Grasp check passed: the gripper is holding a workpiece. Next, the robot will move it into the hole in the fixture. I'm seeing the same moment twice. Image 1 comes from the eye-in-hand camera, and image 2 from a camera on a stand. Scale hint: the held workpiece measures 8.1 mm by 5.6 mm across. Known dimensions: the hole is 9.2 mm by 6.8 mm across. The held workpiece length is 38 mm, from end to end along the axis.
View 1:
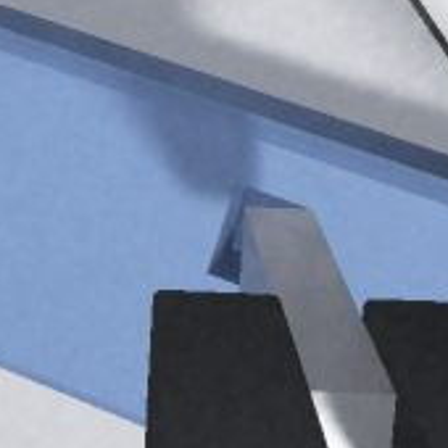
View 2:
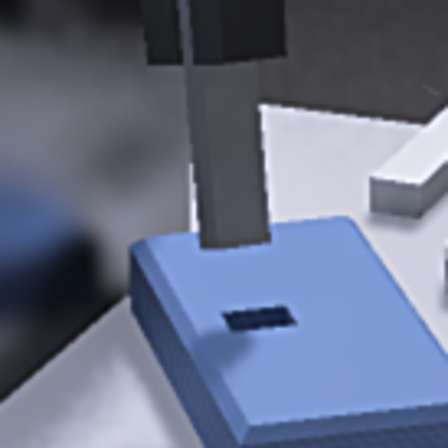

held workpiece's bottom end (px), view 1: (275, 253)
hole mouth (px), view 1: (256, 241)
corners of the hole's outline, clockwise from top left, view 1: (236, 182), (307, 207), (275, 299), (206, 273)
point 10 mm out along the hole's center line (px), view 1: (231, 268)
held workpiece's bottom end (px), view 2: (235, 246)
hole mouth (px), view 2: (259, 318)
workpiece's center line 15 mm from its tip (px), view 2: (226, 134)
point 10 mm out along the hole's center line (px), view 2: (259, 250)
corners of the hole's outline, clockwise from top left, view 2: (220, 312), (285, 305), (298, 325), (231, 332)
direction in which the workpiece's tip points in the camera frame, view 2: [0.11, 0.97, 0.22]
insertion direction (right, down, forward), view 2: [0.06, 0.85, 0.52]
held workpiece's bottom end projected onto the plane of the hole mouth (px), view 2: (235, 311)
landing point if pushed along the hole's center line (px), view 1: (297, 227)

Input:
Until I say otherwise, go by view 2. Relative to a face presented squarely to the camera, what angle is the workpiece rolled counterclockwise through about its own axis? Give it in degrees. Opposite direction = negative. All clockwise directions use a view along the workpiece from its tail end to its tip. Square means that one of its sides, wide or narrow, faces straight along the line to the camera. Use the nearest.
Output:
26

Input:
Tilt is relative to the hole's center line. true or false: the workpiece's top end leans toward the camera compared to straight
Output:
false

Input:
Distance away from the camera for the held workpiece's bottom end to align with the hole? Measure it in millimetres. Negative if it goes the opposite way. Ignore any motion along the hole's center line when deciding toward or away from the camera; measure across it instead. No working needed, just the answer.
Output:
-2.4

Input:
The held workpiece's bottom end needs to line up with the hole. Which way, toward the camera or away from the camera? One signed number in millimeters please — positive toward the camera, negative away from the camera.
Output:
2.4

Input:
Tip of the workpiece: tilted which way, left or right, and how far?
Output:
5° to the right

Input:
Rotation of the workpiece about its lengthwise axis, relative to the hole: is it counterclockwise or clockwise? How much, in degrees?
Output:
13° counterclockwise

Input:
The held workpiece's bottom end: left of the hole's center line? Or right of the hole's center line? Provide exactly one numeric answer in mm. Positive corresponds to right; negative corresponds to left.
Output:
-3.2

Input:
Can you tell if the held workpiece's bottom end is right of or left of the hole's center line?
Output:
left
